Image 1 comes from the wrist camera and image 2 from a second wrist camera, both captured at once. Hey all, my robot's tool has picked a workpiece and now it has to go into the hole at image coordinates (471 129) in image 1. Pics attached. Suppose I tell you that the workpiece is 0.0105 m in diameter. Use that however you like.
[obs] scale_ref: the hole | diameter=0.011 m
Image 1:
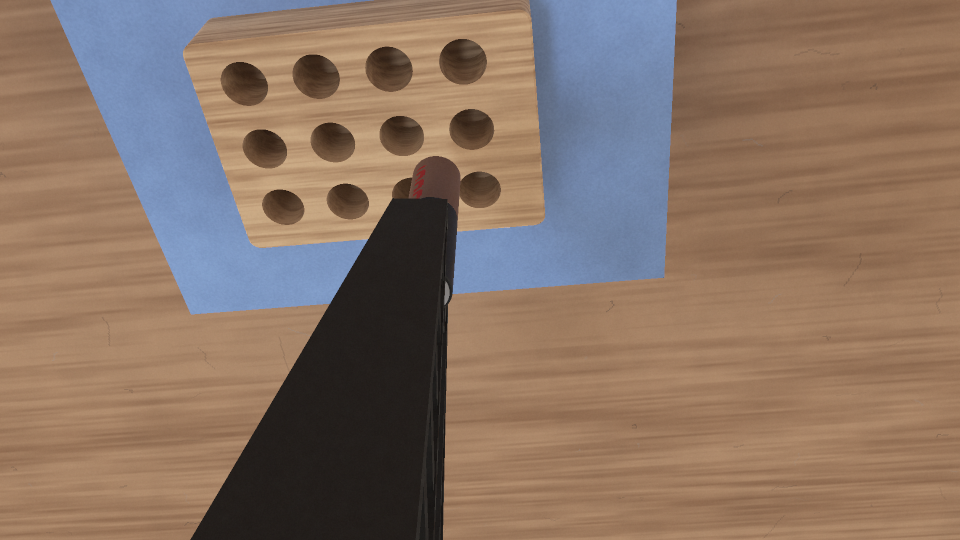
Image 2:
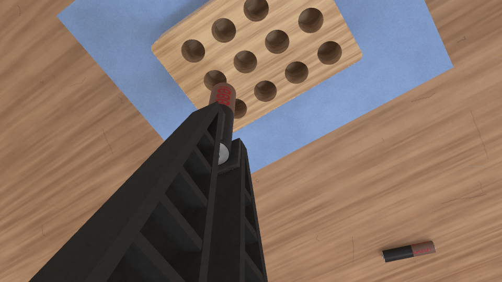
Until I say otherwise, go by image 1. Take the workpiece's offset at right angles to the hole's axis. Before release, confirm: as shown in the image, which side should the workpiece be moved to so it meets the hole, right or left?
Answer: Right
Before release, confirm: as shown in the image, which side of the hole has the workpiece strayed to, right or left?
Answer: Left
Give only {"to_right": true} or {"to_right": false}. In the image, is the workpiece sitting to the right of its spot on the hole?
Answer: {"to_right": false}
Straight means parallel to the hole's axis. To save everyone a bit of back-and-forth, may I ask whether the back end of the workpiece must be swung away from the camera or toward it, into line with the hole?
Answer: Away
